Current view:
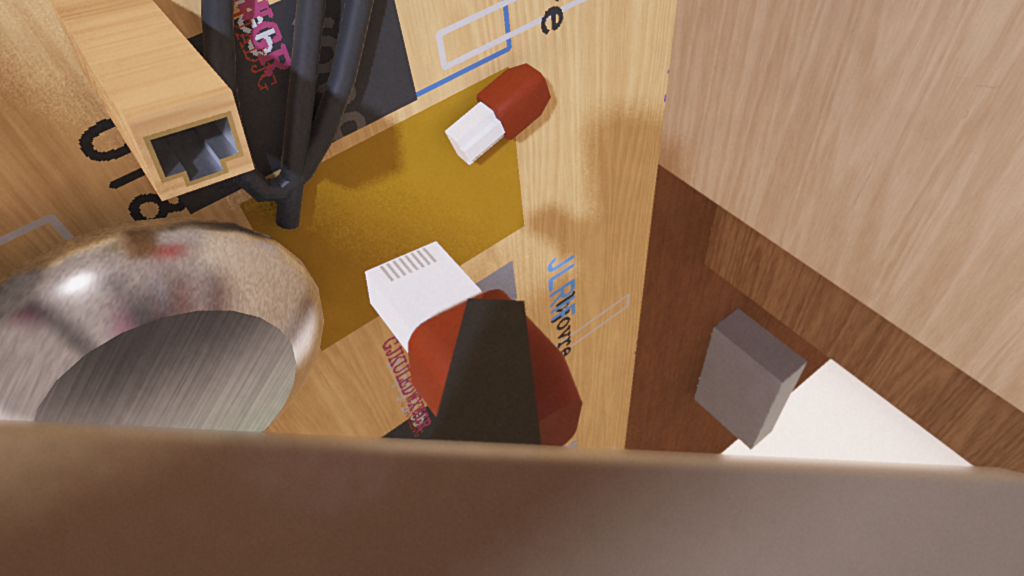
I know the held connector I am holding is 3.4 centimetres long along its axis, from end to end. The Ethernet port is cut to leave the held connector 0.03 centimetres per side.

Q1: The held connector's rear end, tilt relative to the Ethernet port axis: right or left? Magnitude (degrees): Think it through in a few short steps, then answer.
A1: Leading end at (402, 271)
30 mm back along its center line: (521, 414)
If it were straight, that would be at (526, 410)
The difference has a component of 6.6 px left
At about 8.06 px/mm, that's 6.6 / 8.06 = 0.8 mm
Its rear end leans asin(0.8 / 30) = 2° that way, so its leading end points right
So: Left, 2°

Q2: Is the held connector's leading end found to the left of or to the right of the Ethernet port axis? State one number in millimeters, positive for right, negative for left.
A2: +12.5

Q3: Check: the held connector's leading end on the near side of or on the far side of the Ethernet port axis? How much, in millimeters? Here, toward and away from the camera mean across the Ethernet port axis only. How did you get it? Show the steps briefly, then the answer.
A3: Leading end at (402, 271), Ethernet port at (196, 146)
Gap along the axis ≈ 39.0 mm
Pushed straight in, it lands at (290, 145)
Its miss has a component of 53.4 px to the far side
Scale that way ≈ 5.16 px/mm
Offset = 53.4 / 5.16 = 10.3 mm
So: Far side, 10.3 mm
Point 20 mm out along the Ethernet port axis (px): (243, 211)
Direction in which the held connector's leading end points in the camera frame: [-0.58, -0.61, 0.54]
